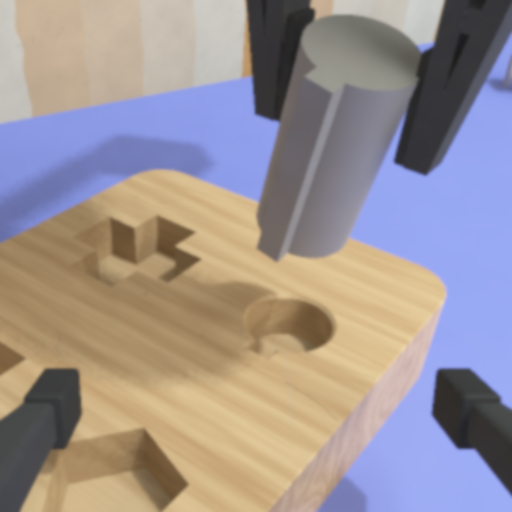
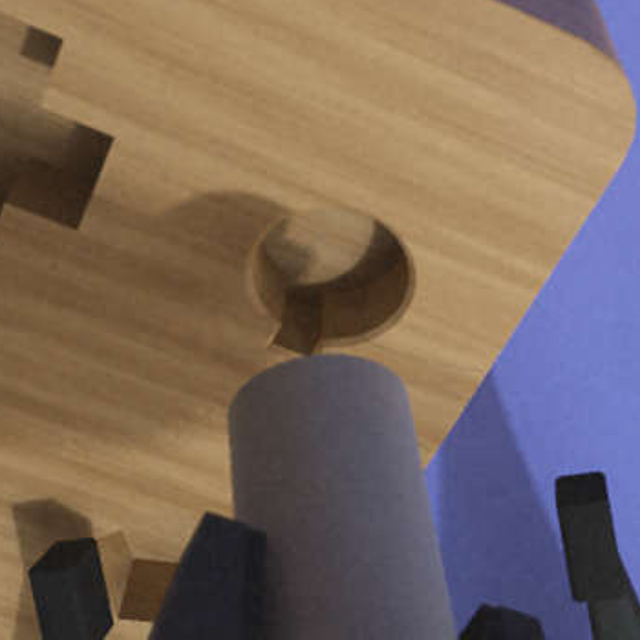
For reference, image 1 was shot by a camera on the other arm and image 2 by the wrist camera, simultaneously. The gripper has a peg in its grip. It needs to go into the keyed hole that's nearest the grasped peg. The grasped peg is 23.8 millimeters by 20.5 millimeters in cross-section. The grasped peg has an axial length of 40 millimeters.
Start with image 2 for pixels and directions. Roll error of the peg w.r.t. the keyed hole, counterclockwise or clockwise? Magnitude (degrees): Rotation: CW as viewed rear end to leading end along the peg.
0°
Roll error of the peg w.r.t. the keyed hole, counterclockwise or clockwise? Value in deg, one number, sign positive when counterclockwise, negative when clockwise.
0
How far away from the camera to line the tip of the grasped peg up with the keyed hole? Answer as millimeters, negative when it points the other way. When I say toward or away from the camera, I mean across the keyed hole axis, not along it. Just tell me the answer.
0.1
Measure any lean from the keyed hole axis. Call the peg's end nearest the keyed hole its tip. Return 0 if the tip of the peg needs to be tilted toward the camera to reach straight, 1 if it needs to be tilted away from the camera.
1
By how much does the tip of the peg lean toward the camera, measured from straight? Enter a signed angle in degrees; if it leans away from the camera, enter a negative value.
13°
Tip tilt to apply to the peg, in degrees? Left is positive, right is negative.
-11°
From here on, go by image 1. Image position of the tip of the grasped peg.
[303, 221]
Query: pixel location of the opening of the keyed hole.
[289, 321]
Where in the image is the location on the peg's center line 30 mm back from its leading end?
[345, 101]
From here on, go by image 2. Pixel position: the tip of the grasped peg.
[318, 412]
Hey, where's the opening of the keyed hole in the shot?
[330, 278]
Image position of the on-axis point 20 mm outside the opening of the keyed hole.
[322, 372]
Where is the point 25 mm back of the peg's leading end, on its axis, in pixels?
[346, 621]
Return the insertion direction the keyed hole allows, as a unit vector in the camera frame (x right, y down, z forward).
[0.02, -0.48, 0.88]
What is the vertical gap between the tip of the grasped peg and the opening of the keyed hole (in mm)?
27.4 mm
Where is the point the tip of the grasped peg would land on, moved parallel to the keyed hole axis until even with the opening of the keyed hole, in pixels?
[331, 277]
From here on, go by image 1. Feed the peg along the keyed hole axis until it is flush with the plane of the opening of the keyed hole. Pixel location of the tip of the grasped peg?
[289, 321]
